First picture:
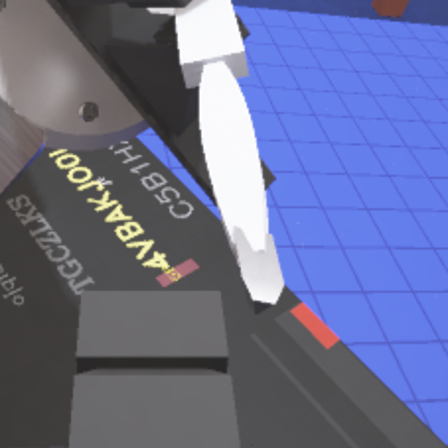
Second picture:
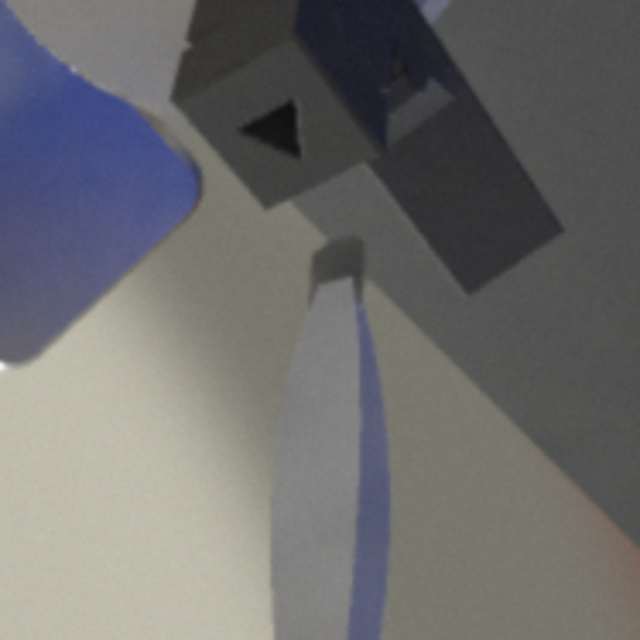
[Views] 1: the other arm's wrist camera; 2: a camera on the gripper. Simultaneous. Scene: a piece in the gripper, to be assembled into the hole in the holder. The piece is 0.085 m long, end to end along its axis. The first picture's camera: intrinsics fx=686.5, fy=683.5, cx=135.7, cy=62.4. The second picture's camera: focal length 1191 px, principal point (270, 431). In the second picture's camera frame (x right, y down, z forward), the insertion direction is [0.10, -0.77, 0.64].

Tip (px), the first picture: (261, 306)
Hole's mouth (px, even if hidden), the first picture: (150, 328)
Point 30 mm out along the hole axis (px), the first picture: (146, 127)
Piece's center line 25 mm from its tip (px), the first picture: (229, 144)
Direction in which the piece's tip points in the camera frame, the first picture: [0.00, 0.50, -0.87]
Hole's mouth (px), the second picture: (277, 129)
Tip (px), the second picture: (344, 243)
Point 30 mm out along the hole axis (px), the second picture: (226, 447)
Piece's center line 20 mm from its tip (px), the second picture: (335, 438)
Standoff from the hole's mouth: 1.8 mm
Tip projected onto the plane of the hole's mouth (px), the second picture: (345, 228)
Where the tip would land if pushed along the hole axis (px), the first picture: (264, 322)
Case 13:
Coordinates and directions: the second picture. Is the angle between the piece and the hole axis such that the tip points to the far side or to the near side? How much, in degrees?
Far side, 1°
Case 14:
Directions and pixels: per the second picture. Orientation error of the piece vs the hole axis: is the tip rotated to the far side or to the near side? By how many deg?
Far side, 1°
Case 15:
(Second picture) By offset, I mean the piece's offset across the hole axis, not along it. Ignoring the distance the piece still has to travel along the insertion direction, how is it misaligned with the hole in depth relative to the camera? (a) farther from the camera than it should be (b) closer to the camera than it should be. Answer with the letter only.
a
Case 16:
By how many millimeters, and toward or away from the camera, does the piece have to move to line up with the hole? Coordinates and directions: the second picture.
8.5 mm toward the camera.
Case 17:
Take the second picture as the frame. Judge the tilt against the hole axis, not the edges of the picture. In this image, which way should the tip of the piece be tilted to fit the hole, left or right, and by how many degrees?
Right, 2 degrees
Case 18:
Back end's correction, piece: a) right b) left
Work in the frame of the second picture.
b
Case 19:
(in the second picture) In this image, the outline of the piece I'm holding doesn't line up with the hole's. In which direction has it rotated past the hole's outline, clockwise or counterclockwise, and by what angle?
Clockwise, 14°.
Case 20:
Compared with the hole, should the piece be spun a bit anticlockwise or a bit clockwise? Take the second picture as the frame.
anticlockwise
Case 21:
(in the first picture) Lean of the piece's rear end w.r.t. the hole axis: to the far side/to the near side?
Far side
